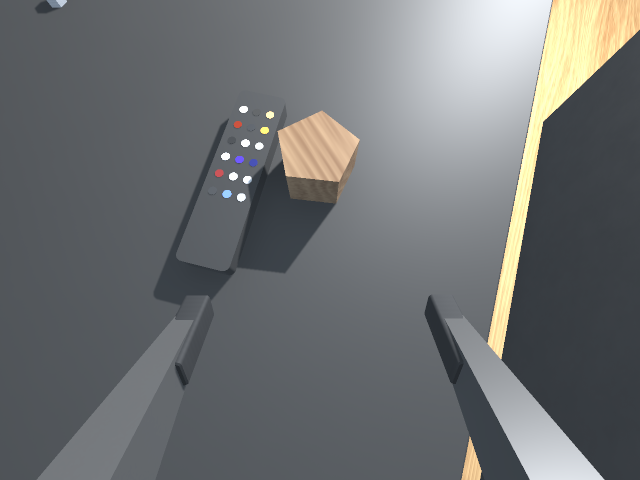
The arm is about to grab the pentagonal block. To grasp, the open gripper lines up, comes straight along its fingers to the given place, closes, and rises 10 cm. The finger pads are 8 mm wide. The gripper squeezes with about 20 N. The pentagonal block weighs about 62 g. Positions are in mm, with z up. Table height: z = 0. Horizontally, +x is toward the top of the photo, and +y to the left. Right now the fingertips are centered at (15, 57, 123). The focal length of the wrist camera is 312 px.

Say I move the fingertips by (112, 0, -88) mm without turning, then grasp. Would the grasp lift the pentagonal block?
Yes

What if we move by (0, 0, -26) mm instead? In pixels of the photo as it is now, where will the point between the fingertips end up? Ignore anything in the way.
(319, 310)

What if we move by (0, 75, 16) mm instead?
(91, 300)

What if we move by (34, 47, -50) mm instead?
(236, 251)

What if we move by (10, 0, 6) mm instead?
(319, 276)
